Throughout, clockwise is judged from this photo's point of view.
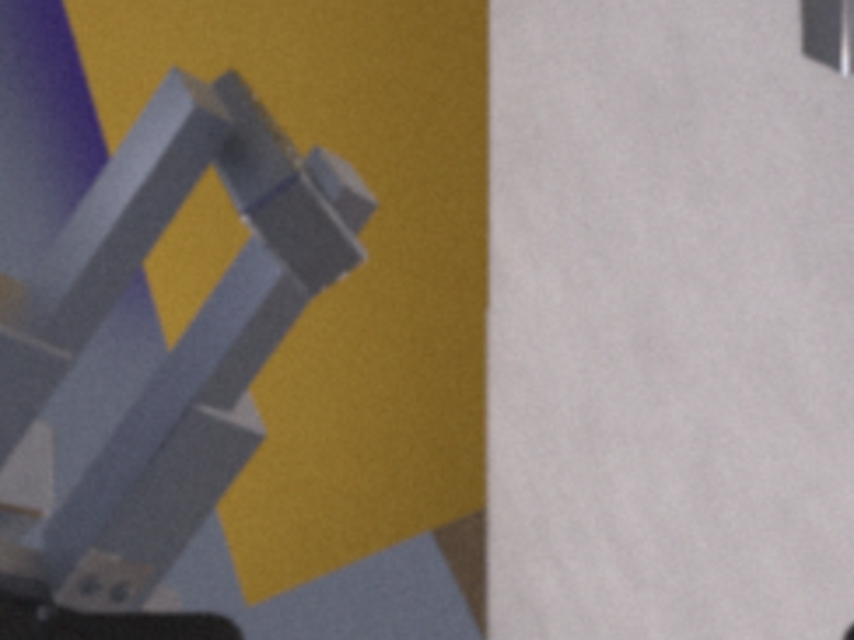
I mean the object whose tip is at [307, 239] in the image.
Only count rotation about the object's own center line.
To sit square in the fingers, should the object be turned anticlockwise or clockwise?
Anticlockwise
